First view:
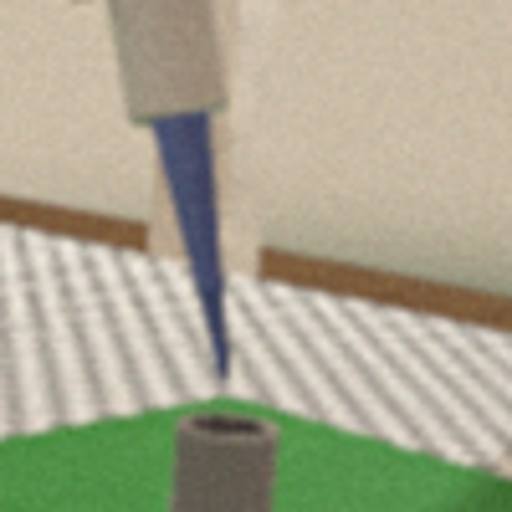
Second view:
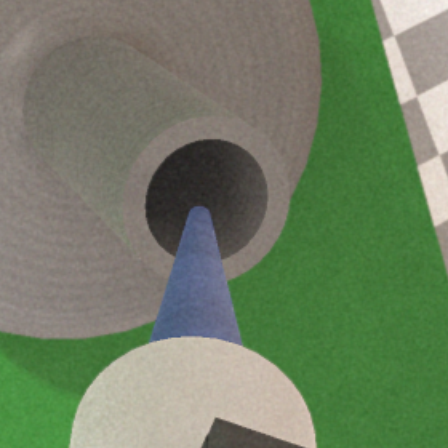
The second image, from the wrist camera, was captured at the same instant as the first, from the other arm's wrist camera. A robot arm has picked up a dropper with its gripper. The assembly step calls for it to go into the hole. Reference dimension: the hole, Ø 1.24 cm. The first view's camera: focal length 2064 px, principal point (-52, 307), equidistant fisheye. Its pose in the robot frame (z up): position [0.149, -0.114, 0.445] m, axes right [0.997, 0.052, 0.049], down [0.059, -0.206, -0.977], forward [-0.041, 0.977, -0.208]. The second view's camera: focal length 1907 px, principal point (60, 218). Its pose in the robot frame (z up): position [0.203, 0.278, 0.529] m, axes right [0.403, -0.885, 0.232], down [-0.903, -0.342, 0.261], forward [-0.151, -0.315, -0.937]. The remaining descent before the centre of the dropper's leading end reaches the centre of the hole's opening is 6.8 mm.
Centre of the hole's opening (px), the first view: (228, 425)
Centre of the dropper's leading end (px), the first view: (225, 380)
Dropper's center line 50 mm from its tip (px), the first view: (173, 79)
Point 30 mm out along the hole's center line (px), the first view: (242, 243)
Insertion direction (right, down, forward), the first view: [-0.05, 0.98, 0.21]
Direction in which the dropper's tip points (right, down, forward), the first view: [0.17, 0.99, -0.04]
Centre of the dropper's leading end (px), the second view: (199, 216)
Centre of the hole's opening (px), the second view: (206, 201)
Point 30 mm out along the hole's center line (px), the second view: (318, 294)
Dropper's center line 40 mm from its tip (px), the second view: (193, 417)
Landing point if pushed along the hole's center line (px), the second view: (178, 198)
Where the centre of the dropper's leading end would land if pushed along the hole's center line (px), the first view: (222, 421)
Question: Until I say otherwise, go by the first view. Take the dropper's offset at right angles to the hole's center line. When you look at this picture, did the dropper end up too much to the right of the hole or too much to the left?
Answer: left
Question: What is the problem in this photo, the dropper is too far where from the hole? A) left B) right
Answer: A
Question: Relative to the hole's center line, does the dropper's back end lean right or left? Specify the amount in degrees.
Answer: Left, 14°
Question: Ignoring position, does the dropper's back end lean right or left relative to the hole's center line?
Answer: Left
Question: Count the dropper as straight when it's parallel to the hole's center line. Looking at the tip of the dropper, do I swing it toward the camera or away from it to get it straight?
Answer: Away
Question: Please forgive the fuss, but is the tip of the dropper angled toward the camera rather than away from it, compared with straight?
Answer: Yes
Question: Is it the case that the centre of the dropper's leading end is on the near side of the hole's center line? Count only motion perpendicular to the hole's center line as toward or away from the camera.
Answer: No
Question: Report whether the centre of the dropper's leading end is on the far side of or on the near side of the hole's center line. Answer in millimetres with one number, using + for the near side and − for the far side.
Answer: -2.8
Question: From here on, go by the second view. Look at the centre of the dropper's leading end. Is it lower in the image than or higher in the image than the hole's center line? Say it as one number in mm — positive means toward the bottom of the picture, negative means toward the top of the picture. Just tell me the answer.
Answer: -0.5
